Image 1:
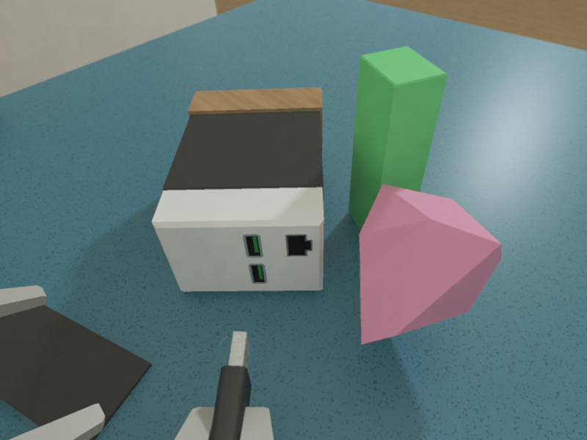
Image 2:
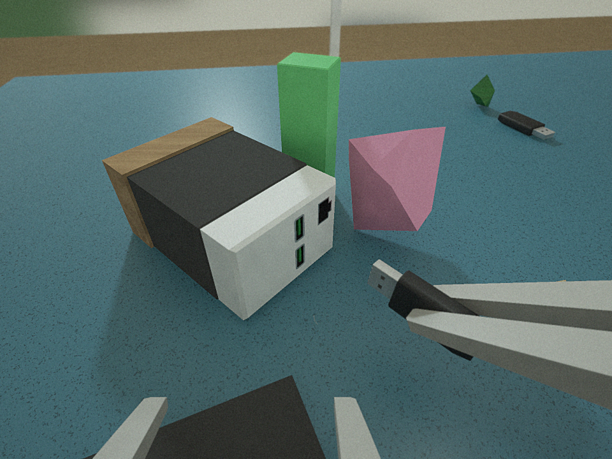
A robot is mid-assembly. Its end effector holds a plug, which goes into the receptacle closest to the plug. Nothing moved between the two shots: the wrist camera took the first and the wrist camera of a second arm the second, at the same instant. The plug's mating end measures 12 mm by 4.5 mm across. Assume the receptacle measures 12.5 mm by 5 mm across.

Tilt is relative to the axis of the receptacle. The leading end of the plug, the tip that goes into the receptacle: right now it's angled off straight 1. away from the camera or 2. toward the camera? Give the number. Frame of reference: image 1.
2

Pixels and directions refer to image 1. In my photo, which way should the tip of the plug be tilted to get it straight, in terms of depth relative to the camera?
Away from the camera

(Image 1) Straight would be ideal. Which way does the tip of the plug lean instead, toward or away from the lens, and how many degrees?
Toward the lens, 5°
